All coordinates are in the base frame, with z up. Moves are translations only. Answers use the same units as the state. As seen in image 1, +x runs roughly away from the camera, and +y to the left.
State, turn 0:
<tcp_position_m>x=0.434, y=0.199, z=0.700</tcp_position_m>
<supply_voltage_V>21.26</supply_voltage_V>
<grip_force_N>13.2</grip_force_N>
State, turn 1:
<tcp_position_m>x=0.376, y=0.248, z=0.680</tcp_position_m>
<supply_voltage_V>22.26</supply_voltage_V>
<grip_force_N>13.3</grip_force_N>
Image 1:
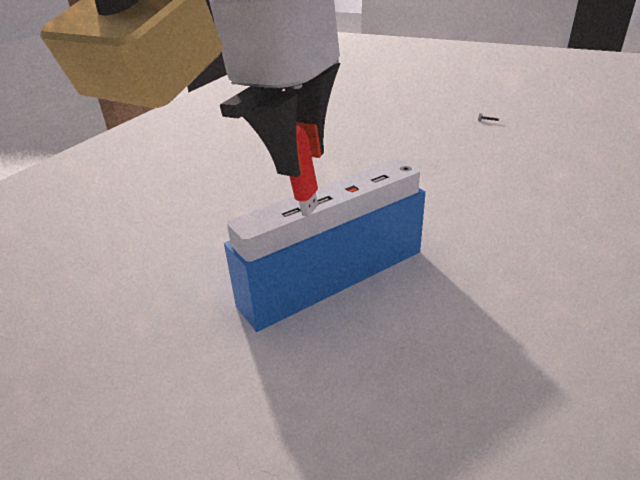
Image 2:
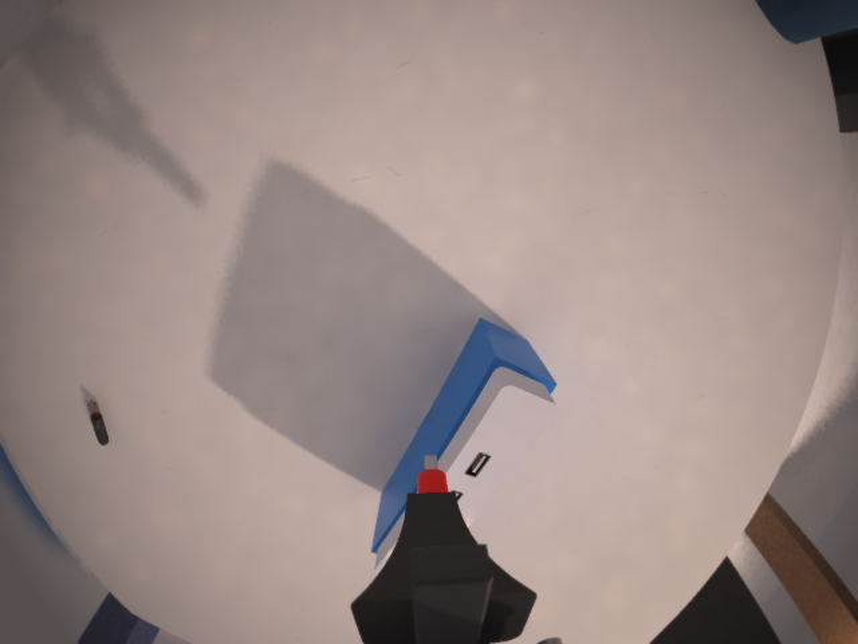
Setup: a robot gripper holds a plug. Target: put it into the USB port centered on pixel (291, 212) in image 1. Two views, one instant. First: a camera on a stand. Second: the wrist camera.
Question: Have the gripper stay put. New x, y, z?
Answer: x=0.376, y=0.248, z=0.680
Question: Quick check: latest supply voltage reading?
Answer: 22.26 V
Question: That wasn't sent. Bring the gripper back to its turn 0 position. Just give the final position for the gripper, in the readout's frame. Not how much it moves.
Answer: x=0.434, y=0.199, z=0.700
